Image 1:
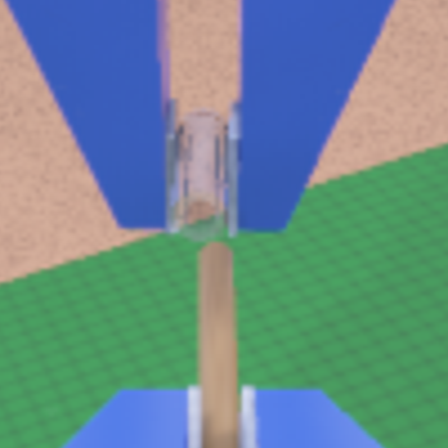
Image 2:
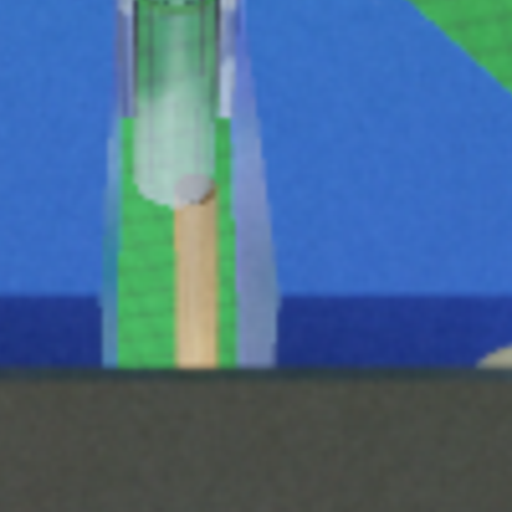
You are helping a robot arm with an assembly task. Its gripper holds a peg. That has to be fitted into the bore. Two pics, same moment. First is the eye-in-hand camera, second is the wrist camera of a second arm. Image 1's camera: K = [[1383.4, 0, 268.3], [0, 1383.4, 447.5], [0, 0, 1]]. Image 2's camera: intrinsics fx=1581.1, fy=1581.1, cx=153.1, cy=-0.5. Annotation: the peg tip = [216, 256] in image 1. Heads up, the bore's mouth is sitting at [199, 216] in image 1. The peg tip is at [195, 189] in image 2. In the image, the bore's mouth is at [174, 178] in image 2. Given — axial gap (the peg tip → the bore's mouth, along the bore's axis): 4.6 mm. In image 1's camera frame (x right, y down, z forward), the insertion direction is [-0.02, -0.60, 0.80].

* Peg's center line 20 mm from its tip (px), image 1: [218, 347]
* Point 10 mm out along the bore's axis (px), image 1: [198, 255]
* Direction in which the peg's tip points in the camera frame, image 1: [-0.04, -0.62, 0.78]
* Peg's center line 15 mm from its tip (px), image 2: [196, 289]
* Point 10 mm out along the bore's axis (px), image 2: [173, 251]
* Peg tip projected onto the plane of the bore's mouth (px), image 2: [196, 154]
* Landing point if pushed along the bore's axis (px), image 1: [216, 238]
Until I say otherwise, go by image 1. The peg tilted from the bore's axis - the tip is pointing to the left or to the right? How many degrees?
1° left
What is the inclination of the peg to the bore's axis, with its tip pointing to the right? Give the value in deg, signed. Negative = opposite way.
-1
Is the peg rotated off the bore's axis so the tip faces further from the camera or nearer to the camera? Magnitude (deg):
1° nearer
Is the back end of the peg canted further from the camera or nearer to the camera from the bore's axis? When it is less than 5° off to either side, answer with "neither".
neither
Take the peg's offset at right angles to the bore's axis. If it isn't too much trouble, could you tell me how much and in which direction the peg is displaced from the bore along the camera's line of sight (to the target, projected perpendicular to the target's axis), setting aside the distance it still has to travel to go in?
3.1 mm away from the camera
